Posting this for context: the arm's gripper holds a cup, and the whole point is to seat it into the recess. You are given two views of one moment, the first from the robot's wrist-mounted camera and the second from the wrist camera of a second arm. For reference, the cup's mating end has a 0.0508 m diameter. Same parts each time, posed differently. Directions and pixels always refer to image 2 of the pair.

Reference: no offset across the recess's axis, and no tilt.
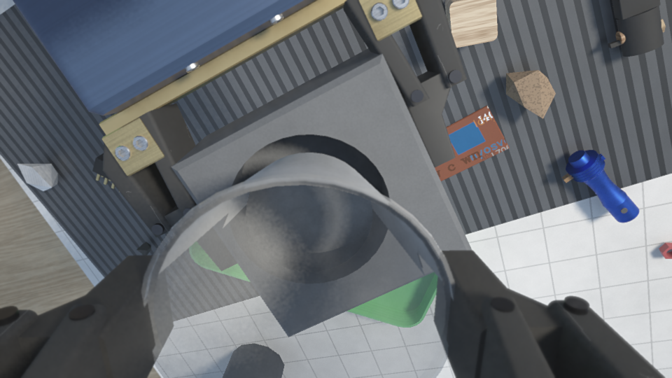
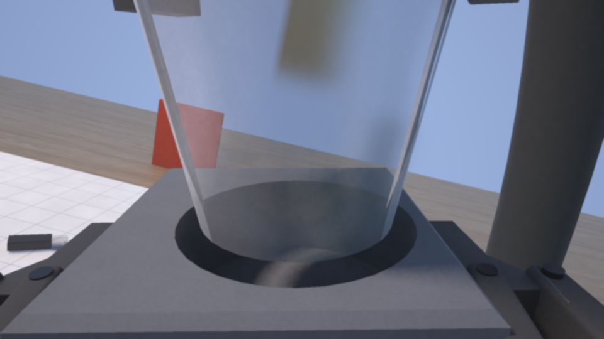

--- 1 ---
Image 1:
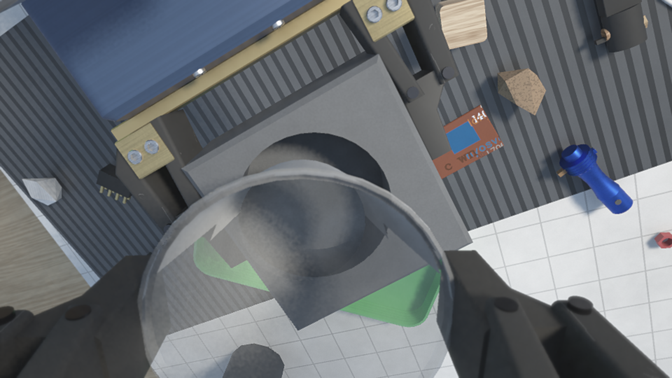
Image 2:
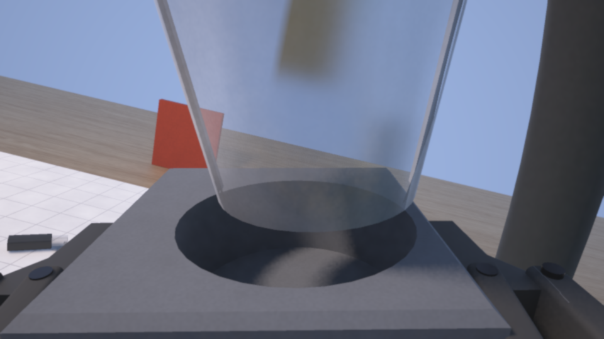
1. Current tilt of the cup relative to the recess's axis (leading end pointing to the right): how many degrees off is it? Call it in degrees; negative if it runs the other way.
2

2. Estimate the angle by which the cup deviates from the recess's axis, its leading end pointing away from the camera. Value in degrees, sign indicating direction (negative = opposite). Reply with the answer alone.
1

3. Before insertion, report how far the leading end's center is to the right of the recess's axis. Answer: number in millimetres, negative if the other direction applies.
5.1

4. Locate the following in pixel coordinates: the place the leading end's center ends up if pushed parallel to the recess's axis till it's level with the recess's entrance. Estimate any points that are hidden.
[315, 219]

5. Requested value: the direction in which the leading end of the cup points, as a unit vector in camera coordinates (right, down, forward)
[0.04, 0.95, 0.32]

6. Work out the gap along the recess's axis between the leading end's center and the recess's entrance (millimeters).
9.5
